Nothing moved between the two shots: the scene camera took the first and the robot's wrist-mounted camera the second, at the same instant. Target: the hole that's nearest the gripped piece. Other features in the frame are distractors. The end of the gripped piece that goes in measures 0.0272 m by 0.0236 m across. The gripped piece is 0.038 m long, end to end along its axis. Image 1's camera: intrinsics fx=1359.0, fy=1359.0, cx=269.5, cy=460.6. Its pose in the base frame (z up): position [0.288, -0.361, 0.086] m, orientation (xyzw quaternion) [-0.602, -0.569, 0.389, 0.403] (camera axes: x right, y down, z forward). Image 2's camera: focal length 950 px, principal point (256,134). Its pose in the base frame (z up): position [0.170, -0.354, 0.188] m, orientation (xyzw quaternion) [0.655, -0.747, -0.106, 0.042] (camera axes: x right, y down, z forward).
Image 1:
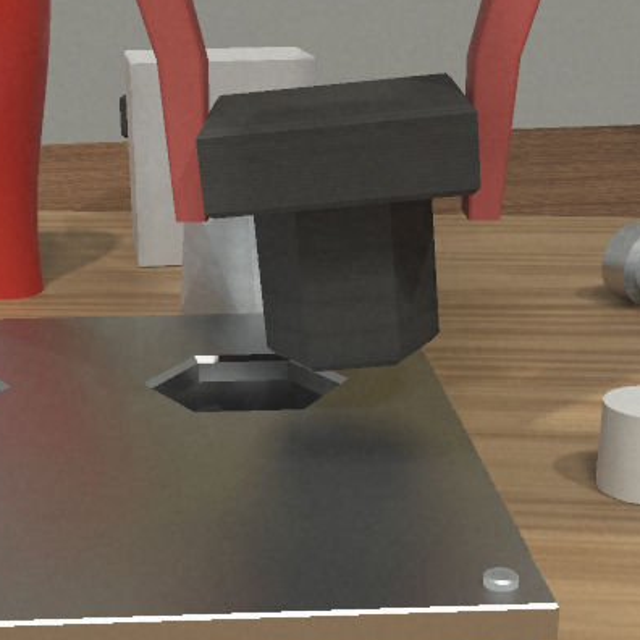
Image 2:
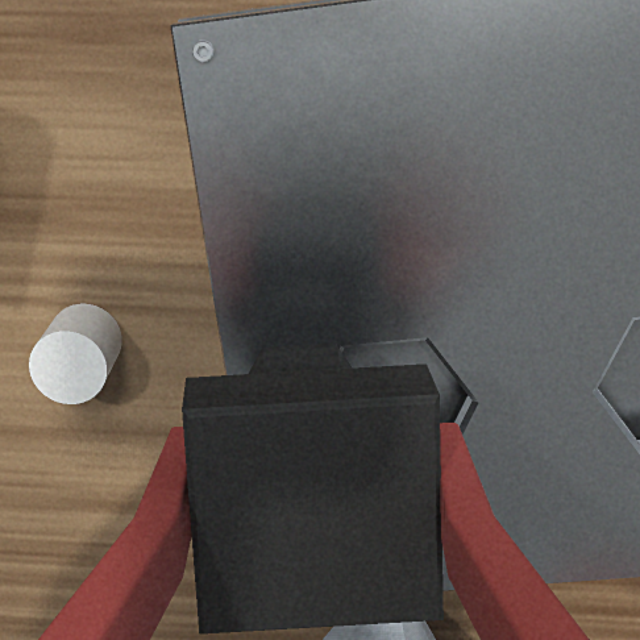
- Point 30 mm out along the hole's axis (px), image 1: (242,199)
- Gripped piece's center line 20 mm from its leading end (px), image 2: (308,456)
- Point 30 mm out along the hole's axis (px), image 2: (403,499)
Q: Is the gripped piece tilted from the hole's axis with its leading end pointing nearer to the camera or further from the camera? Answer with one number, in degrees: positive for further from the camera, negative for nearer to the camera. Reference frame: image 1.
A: 0
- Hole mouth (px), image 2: (392,410)
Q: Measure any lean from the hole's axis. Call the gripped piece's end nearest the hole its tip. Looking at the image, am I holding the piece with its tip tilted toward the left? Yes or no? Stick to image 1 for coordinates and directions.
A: No
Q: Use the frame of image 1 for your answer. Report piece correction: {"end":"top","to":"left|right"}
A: {"end":"top","to":"right"}
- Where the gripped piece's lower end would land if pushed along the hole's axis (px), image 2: (302,381)
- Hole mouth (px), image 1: (246,381)
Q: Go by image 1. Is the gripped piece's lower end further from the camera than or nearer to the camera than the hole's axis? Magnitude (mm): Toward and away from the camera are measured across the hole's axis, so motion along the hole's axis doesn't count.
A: 6.8 mm nearer
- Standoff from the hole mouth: 7.8 mm
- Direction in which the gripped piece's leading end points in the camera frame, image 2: [-0.01, -0.20, 0.98]
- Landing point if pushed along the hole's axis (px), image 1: (352,394)
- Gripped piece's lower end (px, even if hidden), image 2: (301,400)
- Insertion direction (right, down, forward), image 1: [0.01, 0.93, 0.37]
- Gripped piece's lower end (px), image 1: (353,347)
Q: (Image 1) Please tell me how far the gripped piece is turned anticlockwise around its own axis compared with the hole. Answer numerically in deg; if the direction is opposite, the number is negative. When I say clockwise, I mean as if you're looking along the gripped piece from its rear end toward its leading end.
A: -5
